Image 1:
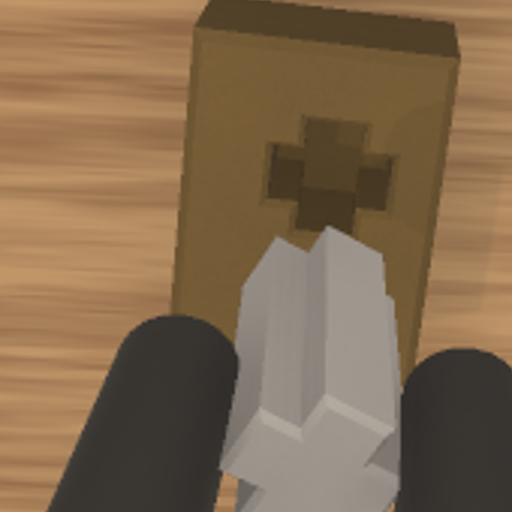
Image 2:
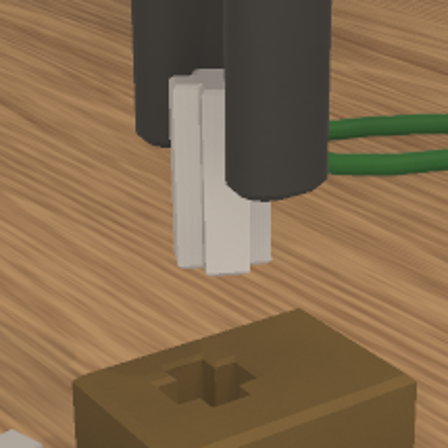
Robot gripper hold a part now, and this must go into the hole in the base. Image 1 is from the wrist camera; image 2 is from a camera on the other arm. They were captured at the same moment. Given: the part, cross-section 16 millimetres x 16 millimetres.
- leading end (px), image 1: (319,288)
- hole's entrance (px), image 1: (329,180)
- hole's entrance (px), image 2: (208,378)
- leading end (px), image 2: (222,260)
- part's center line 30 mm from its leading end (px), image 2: (218,91)
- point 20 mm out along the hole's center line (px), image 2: (205,277)
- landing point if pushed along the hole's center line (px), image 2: (224,372)
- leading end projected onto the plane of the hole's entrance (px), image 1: (329,205)
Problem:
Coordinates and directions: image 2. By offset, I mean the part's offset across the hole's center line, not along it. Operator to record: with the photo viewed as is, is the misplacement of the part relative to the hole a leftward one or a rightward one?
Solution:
Rightward
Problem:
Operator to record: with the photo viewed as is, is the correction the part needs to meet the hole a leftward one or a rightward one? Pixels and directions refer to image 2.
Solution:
Leftward
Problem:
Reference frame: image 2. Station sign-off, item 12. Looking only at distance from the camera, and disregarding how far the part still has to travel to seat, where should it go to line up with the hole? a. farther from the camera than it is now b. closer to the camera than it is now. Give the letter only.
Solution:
b
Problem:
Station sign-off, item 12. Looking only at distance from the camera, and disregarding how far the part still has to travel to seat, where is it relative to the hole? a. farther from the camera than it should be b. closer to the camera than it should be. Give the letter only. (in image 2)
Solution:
a
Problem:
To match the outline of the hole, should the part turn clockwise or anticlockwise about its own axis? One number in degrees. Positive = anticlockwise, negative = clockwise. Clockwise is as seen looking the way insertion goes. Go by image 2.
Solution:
26
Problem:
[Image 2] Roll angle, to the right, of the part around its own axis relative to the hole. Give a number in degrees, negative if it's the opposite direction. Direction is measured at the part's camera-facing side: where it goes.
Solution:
-26
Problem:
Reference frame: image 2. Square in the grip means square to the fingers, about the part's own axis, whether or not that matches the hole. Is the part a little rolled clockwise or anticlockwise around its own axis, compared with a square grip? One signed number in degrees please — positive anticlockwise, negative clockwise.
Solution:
-26
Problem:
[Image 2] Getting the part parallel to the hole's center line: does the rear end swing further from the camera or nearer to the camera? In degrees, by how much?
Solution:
nearer, 3°
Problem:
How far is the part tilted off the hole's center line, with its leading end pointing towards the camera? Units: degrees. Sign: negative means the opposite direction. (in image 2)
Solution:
3
